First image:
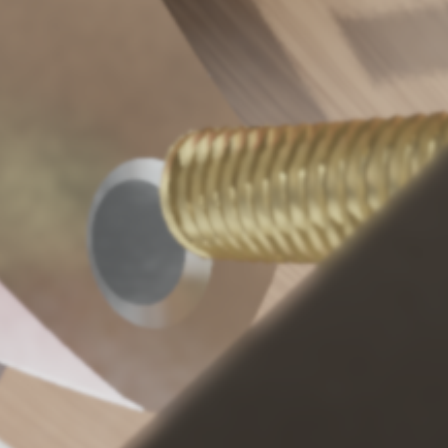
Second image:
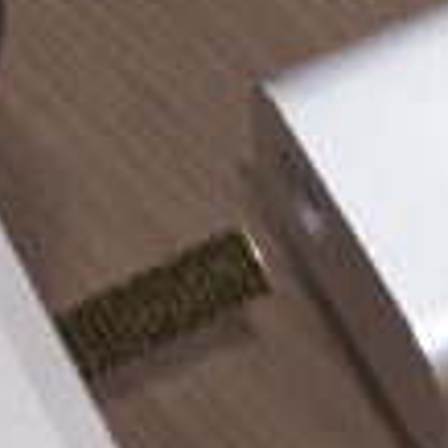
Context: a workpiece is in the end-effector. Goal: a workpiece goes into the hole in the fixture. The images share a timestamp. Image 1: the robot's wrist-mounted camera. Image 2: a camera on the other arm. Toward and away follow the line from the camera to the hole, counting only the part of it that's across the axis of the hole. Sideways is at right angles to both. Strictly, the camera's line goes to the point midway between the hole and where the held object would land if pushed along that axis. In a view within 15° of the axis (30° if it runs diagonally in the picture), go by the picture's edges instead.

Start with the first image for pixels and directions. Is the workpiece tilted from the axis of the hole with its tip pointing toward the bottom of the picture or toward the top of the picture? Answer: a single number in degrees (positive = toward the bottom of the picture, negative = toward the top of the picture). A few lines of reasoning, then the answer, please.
Tip at [204, 193]
20 mm back along its center line: [377, 192]
If it were straight, that would be at [377, 192]
The difference has a component of 0.0 px toward the bottom of the picture
At about 12.78 px/mm, that's 0.0 / 12.78 = 0.0 mm
Its rear end leans asin(0.0 / 20) = 0° that way
Answer: 0
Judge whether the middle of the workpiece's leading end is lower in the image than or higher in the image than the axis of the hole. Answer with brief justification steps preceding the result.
Tip at [204, 193], hole at [153, 243]
Gap along the axis ≈ 9.8 mm
Pushed straight in, it lands at [140, 191]
Its miss has a component of 51.6 px toward the top of the picture
Scale that way ≈ 10.24 px/mm
Offset = 51.6 / 10.24 = 5.0 mm
Answer: Higher
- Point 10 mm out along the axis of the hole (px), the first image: [219, 249]
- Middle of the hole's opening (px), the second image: [302, 196]
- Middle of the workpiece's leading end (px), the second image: [256, 258]
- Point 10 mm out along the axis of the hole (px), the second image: [239, 225]
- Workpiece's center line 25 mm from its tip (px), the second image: [96, 335]
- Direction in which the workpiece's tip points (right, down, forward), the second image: [0.87, -0.45, 0.18]
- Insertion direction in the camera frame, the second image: [0.87, -0.45, 0.18]
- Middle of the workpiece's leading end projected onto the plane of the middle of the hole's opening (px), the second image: [317, 229]
